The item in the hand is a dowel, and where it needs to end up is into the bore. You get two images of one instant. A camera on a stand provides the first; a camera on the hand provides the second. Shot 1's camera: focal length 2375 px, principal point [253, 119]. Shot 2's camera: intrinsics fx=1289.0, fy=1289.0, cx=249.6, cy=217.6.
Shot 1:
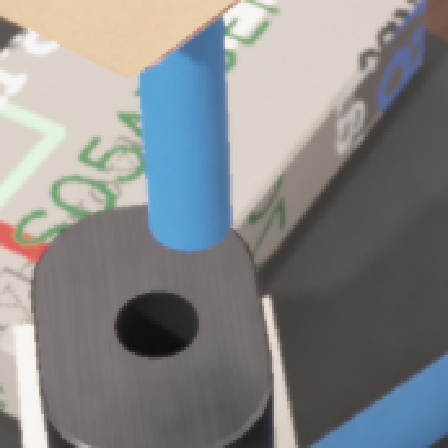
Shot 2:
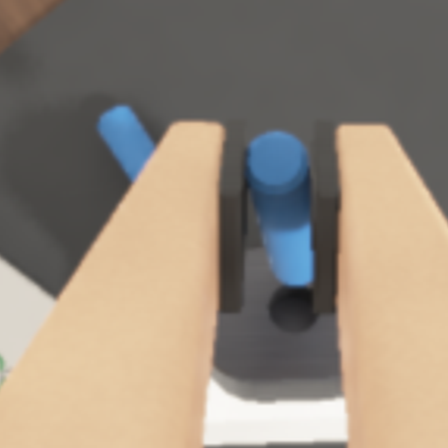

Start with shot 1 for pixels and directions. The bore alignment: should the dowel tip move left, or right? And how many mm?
left, 3.5 mm

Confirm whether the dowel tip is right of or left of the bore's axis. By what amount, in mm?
right, 3.5 mm

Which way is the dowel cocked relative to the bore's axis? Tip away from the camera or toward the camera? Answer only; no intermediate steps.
toward

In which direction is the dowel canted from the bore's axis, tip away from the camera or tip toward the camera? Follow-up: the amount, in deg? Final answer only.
toward, 4 degrees
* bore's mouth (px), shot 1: [157, 324]
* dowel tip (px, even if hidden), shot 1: [191, 227]
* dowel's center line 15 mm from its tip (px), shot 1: [183, 90]
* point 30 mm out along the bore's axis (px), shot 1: [137, 80]
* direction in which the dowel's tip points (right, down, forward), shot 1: [0.02, 0.74, 0.68]
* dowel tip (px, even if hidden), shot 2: [296, 261]
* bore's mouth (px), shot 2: [294, 307]
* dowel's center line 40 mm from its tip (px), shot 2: [275, 161]
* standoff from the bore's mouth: 12.4 mm
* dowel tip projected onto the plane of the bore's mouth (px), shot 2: [294, 284]
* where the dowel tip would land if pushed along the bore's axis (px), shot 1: [197, 321]

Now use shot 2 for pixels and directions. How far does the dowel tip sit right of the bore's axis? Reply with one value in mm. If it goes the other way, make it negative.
0.1

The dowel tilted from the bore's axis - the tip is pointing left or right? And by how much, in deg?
right, 4 degrees

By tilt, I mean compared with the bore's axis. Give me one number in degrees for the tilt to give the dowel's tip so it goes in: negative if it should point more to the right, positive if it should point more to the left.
+4°
